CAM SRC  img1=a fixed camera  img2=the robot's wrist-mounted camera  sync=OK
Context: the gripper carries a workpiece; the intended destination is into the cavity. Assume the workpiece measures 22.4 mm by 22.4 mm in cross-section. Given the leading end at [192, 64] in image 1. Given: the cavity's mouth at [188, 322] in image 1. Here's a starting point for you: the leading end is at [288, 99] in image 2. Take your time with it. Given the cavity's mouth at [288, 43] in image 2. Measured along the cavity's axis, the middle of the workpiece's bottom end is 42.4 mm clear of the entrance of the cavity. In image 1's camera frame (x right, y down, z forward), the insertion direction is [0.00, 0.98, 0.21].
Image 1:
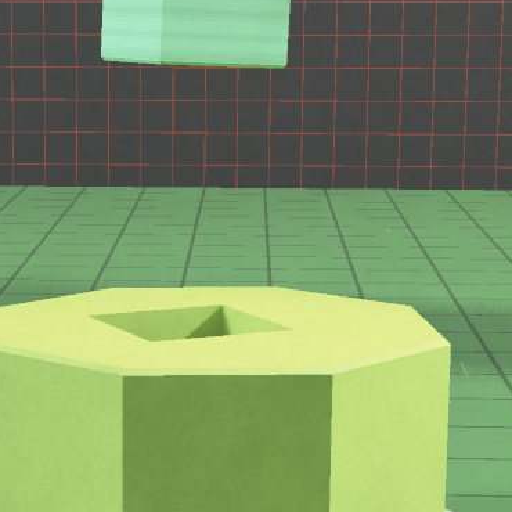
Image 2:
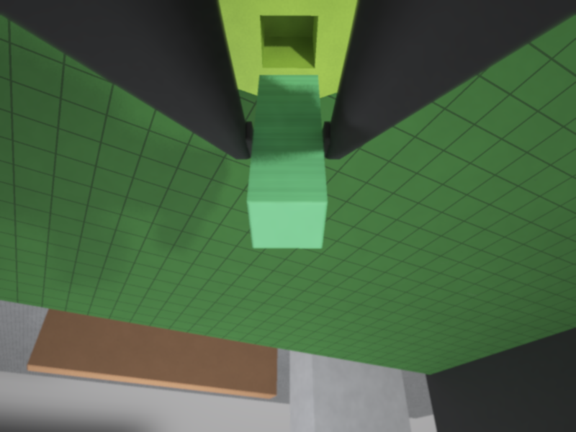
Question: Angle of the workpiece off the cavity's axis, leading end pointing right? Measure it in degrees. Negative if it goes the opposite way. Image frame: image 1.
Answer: -2
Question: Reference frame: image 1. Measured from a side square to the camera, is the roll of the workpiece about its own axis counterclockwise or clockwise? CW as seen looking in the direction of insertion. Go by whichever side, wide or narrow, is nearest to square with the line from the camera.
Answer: counterclockwise
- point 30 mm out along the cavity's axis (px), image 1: [190, 141]
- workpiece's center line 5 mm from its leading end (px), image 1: [193, 32]
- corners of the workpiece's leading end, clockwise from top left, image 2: [260, 75], [316, 75], [313, 121], [263, 120]
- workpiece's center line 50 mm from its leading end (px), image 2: [287, 190]
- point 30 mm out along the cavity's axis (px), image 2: [288, 81]
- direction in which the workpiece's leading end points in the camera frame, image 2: [0.01, -0.77, 0.63]
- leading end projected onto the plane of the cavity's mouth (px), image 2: [288, 42]
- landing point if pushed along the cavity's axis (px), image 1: [190, 322]
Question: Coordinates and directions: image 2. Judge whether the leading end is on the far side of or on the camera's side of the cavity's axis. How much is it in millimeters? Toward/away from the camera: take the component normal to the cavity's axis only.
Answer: camera's side, 0.3 mm
